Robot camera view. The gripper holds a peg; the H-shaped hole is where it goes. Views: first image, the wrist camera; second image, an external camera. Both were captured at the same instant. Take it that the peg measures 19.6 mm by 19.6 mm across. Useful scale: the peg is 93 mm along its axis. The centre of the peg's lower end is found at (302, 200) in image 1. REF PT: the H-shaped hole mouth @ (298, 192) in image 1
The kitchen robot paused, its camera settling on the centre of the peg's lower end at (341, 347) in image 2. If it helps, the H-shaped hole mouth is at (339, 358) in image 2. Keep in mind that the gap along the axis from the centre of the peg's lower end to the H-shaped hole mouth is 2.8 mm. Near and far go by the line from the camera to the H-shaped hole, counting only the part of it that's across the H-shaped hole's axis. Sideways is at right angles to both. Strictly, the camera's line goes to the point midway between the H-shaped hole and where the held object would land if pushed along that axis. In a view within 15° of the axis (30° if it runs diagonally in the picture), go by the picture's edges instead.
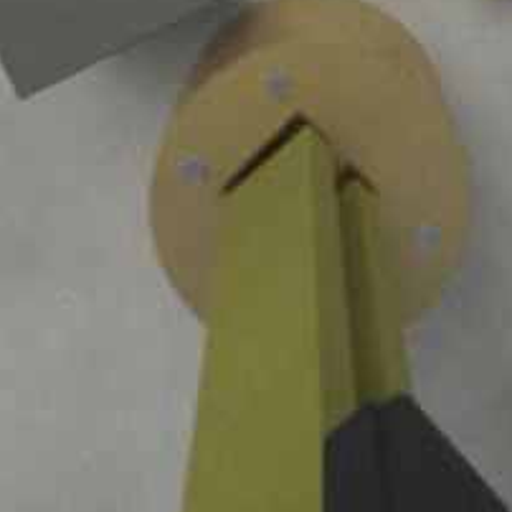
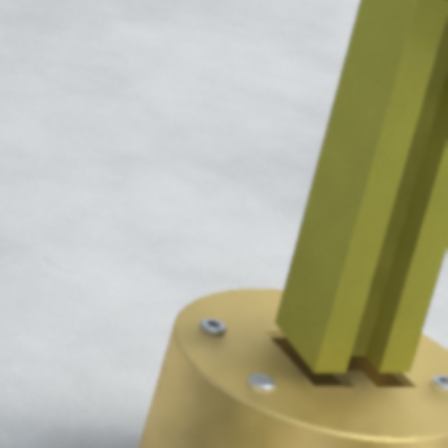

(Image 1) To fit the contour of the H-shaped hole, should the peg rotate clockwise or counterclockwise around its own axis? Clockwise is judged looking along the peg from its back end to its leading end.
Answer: counterclockwise
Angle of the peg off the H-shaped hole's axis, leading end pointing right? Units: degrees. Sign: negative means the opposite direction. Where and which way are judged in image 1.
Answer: -1.9
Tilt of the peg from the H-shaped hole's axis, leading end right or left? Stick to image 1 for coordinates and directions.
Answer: left
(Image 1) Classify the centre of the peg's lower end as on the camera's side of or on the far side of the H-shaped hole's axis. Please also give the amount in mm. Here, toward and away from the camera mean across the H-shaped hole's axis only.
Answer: 0 mm
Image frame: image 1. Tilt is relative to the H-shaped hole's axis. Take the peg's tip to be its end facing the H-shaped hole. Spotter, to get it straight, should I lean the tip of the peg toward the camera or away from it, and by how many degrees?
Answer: Away from the camera, 1.6°
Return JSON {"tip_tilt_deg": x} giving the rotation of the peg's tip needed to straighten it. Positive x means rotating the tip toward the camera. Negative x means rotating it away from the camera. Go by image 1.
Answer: {"tip_tilt_deg": -1.6}
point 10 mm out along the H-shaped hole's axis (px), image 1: (297, 217)
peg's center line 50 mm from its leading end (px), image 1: (307, 384)
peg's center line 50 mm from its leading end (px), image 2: (406, 116)
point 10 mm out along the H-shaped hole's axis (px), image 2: (353, 314)
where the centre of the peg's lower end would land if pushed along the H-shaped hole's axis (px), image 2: (337, 359)
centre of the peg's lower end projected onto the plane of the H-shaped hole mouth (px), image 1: (302, 193)
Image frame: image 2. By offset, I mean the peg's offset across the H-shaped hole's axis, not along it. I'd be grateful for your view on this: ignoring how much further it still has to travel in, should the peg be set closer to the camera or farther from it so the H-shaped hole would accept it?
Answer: farther
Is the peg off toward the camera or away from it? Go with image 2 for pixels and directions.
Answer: toward
